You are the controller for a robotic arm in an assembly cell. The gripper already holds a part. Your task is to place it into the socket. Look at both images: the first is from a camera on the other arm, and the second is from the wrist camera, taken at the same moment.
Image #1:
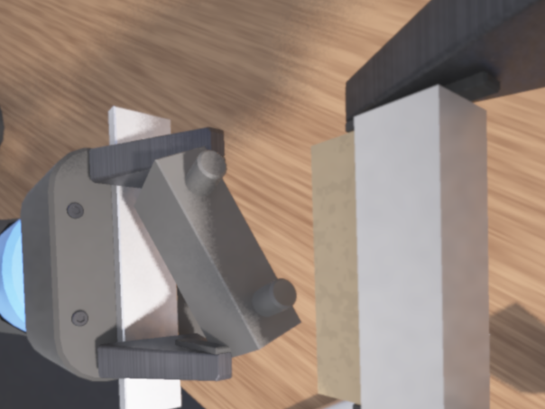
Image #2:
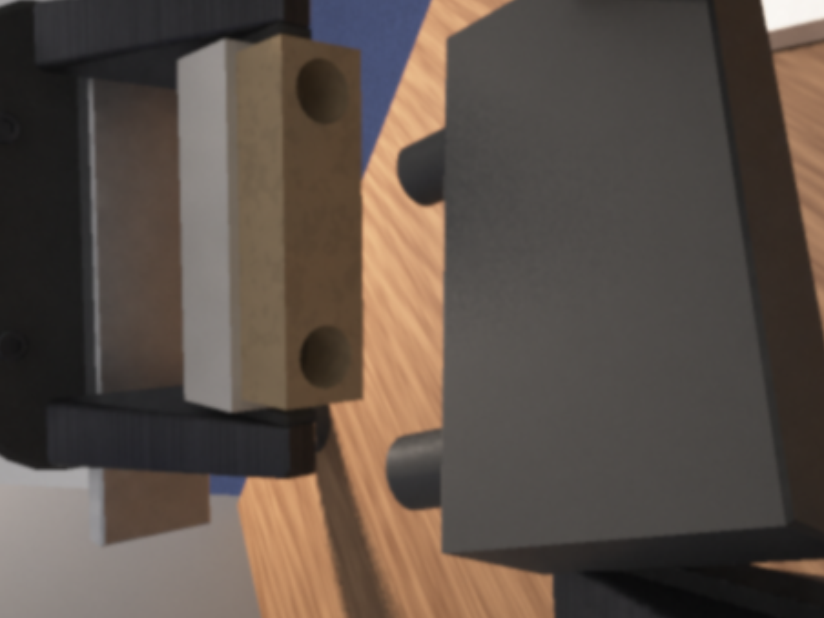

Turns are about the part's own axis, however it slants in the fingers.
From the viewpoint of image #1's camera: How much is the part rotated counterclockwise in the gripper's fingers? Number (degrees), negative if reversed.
22.7
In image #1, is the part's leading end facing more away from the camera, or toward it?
Toward
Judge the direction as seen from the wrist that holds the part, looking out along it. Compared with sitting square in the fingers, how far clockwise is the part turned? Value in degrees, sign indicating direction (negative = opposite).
22.7
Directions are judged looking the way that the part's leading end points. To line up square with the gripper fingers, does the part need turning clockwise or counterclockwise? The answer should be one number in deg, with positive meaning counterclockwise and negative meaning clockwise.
22.7
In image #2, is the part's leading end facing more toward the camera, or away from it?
Away
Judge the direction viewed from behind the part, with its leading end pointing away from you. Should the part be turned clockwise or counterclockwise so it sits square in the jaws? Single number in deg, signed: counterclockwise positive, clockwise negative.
22.7
